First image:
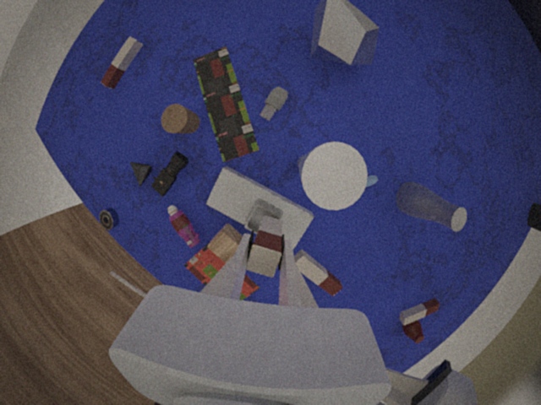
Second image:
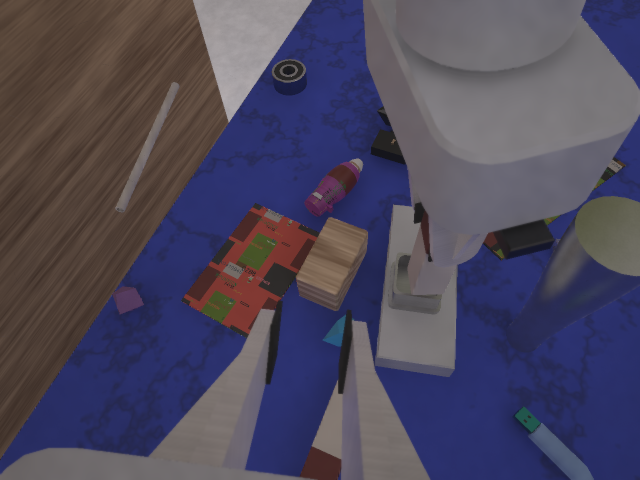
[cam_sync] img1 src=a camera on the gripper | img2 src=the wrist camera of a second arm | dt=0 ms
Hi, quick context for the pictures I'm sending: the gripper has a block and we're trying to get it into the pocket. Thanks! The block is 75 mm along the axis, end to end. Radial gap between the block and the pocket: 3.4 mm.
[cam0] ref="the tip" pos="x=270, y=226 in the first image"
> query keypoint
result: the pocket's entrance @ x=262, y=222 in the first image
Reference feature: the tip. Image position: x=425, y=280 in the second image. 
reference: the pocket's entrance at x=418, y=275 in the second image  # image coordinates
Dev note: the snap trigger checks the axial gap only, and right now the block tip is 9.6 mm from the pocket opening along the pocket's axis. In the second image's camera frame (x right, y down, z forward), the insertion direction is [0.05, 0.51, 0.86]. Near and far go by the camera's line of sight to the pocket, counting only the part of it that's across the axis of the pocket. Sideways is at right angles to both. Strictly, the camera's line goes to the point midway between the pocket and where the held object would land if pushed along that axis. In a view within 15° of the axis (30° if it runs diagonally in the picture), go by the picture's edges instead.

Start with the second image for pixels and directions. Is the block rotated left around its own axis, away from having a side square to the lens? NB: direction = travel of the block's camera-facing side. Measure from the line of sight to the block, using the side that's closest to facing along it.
no
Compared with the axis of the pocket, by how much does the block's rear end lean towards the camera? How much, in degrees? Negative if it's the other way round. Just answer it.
-3
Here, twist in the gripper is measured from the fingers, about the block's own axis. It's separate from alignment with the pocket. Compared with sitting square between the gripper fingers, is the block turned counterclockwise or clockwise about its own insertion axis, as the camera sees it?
Clockwise
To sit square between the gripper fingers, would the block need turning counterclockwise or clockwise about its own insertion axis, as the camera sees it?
Counterclockwise
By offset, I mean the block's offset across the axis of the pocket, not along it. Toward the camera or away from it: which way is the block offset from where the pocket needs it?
Toward
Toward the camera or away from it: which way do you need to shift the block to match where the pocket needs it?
Away
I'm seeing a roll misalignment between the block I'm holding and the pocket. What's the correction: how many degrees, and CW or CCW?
12° CW
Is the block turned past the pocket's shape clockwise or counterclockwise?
counterclockwise
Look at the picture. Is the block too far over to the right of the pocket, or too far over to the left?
right
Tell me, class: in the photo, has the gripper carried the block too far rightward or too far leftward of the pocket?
It has carried it too far rightward.
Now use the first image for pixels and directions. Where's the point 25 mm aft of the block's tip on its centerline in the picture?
x=268, y=235
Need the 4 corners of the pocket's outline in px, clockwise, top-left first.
x=257, y=205, x=280, y=217, x=268, y=238, x=245, y=226
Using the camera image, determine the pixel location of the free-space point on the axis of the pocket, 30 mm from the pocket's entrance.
x=260, y=233
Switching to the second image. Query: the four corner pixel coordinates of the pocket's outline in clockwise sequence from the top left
x=399, y=254, x=441, y=259, x=439, y=297, x=395, y=291
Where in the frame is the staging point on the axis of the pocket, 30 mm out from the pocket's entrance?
x=426, y=250
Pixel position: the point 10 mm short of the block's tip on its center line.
x=428, y=272
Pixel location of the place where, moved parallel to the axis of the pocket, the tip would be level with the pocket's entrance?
x=422, y=287
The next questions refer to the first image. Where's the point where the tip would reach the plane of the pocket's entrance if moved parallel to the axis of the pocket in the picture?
x=271, y=223
